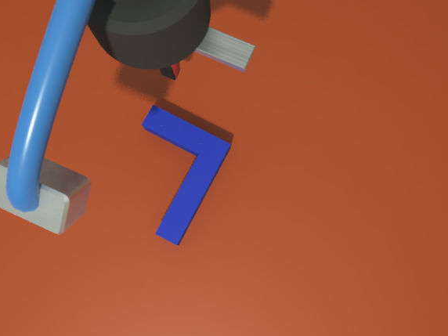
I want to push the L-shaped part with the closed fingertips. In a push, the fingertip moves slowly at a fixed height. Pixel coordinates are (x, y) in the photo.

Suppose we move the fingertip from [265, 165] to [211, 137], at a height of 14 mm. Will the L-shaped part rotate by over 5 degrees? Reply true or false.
true
